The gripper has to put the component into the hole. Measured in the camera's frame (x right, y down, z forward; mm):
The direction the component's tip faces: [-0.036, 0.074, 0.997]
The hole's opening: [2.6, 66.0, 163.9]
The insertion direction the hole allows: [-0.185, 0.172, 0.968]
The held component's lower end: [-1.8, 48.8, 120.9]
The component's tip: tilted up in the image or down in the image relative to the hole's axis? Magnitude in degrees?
6 degrees up

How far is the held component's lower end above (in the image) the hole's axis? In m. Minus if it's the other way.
0.0094

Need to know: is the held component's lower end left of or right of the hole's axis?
Left

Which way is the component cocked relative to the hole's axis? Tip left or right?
Right
